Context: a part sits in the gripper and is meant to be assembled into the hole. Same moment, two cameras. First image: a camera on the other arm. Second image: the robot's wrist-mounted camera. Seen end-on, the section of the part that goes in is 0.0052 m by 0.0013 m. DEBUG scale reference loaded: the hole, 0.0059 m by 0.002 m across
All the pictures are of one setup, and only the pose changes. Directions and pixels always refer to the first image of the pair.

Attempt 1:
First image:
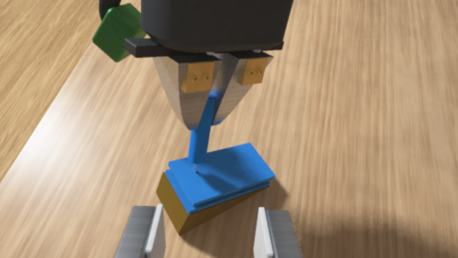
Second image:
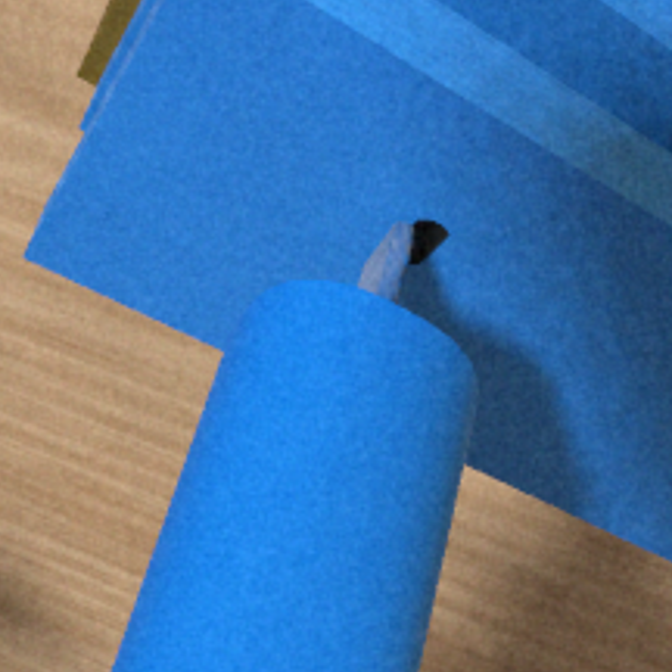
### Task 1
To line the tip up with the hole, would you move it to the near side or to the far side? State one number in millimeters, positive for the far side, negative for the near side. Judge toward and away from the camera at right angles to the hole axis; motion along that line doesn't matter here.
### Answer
1.1
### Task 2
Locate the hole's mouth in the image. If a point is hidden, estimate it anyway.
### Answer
[196, 170]
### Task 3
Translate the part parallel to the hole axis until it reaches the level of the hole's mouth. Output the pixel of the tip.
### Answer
[194, 171]
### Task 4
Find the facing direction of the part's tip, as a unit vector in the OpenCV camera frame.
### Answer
[-0.14, 0.80, 0.58]
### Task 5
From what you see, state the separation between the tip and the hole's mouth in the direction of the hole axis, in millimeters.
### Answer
1.4

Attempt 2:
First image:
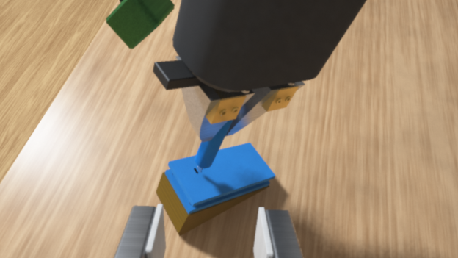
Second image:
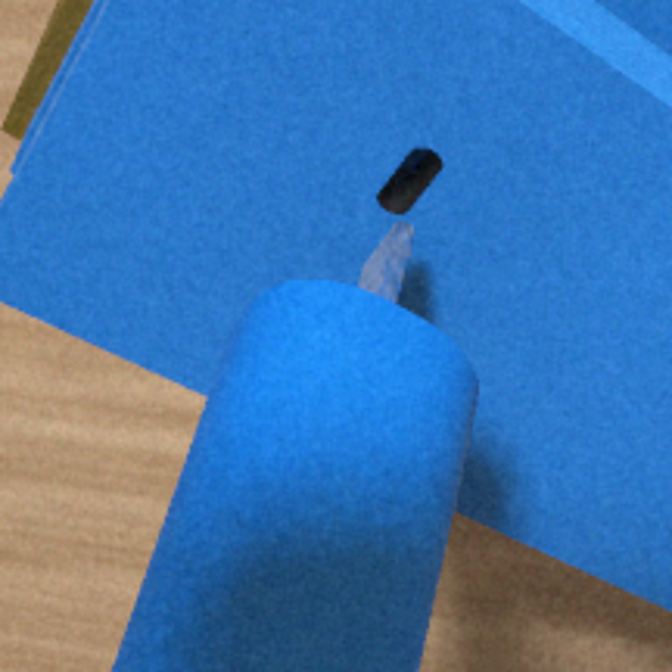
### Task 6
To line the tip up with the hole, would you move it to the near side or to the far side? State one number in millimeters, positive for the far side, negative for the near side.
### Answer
1.1
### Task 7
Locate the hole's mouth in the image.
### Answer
[196, 170]
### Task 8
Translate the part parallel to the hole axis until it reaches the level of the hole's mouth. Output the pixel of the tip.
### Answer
[198, 172]
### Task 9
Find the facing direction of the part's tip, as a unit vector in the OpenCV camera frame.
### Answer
[-0.29, 0.61, 0.73]
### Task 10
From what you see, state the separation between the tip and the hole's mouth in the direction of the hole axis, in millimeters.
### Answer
3.6

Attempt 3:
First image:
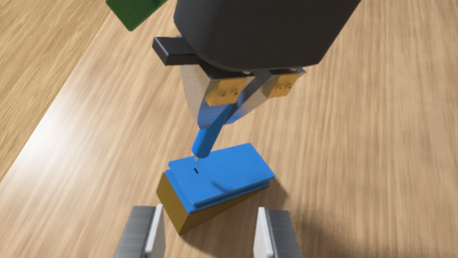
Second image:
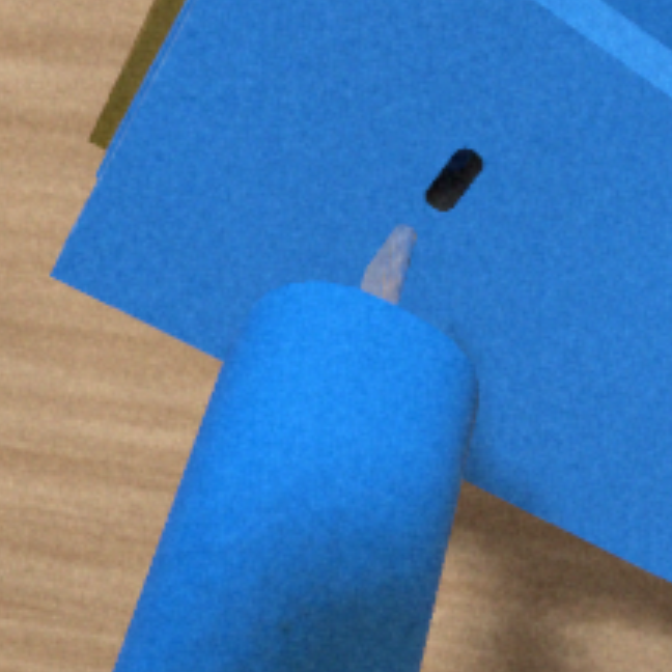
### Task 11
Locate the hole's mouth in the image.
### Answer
[196, 170]
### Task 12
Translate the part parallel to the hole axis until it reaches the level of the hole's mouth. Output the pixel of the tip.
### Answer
[191, 169]
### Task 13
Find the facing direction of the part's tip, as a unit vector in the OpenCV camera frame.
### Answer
[-0.32, 0.62, 0.71]
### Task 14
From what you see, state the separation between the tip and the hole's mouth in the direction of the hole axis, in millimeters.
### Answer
11.2

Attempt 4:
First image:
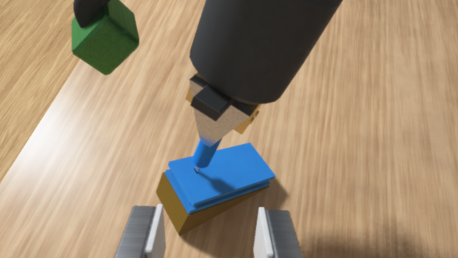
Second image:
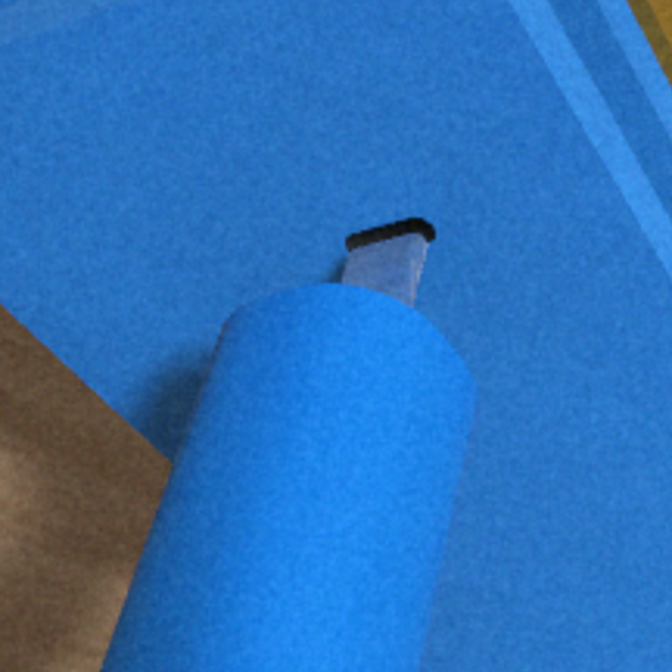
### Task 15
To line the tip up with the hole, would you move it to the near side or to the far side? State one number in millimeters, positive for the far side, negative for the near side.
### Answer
-0.1
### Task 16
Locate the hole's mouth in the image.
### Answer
[196, 170]
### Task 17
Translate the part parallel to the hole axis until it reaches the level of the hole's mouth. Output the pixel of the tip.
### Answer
[196, 170]
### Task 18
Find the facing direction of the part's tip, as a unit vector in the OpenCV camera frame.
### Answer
[-0.33, 0.62, 0.71]
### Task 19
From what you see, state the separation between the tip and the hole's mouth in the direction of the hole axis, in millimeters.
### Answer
1.1
